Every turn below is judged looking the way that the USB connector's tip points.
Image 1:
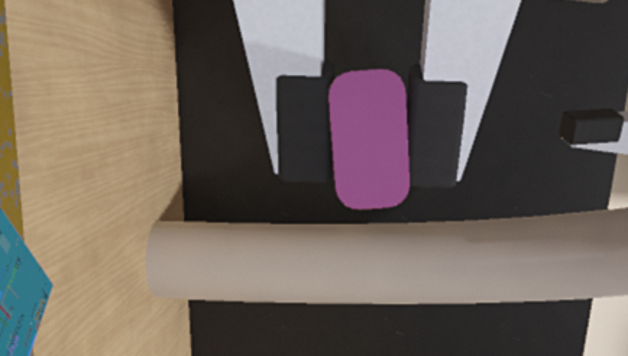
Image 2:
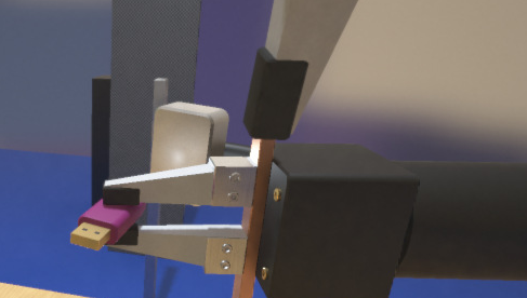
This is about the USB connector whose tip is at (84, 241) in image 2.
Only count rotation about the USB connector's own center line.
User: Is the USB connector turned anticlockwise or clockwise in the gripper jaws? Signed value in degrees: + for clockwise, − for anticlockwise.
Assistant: -6
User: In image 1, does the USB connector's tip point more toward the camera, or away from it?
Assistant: Away
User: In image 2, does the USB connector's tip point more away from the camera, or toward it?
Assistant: Toward
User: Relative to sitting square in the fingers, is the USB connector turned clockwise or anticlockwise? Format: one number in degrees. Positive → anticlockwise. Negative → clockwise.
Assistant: 6
